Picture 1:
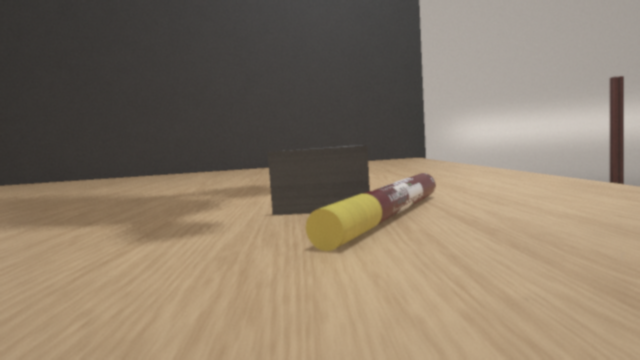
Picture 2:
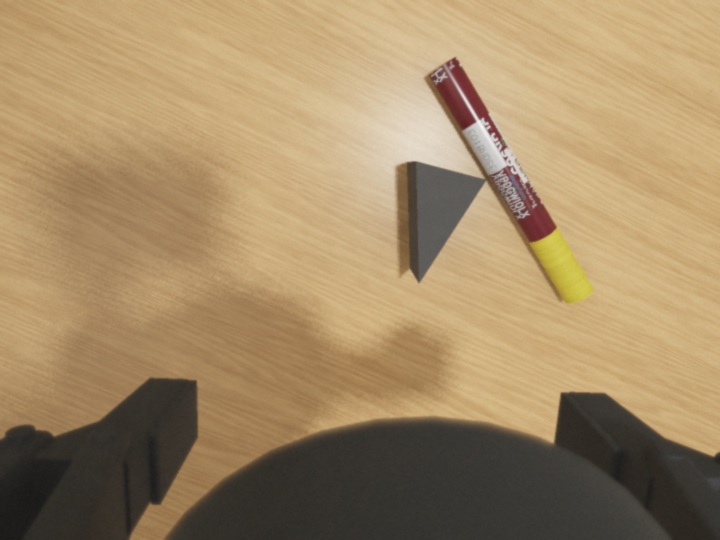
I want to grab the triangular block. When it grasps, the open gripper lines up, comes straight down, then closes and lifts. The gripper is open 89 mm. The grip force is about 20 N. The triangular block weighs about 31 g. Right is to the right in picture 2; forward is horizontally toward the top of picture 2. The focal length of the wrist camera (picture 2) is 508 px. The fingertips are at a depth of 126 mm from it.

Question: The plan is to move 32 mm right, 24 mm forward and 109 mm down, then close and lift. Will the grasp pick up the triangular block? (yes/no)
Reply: no

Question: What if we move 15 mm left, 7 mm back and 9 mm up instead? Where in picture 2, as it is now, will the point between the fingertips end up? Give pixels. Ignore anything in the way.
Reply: (317, 462)

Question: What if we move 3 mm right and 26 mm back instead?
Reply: (388, 507)

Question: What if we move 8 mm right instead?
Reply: (410, 413)

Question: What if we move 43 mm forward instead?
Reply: (380, 243)

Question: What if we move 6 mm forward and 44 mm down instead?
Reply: (371, 333)

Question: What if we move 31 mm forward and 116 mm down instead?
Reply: (364, 230)

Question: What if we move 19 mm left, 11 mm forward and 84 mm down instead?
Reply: (319, 290)

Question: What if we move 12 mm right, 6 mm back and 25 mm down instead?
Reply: (415, 391)
